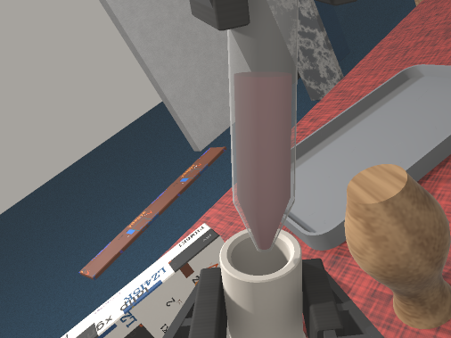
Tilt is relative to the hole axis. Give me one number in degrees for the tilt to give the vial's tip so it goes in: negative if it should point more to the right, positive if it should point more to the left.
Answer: -3°

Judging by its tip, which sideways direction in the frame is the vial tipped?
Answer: Left

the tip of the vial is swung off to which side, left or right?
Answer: left

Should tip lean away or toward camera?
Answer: away

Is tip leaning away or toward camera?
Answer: toward

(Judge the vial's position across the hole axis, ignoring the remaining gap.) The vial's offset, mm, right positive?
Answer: 1 mm

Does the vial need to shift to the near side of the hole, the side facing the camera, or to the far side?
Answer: far
